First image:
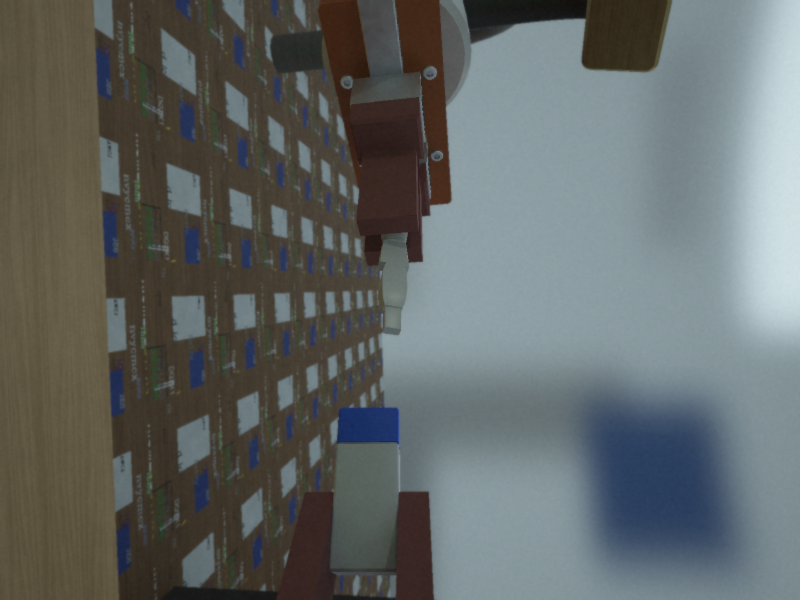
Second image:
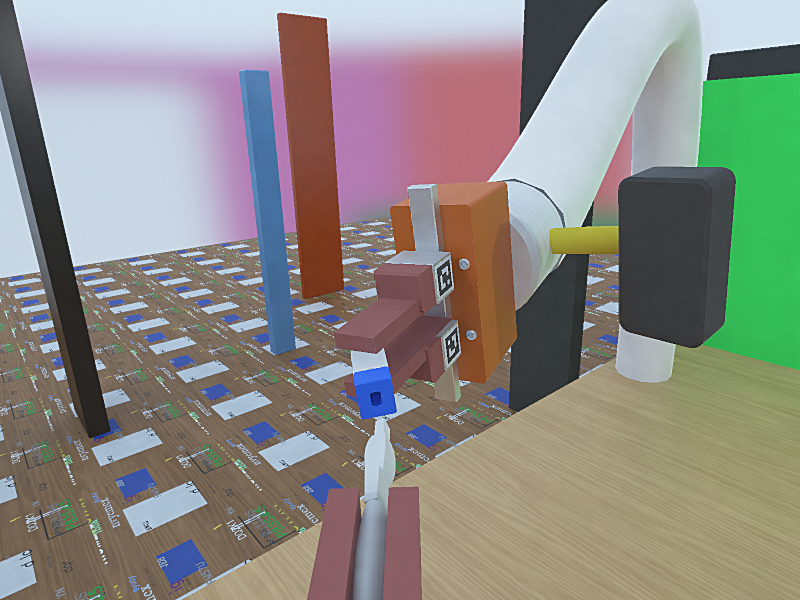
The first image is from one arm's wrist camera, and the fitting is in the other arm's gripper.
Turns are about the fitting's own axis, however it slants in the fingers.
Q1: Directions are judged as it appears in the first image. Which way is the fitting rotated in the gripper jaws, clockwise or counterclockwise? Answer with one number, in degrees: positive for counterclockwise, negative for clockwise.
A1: -19

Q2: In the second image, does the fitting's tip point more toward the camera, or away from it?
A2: Away
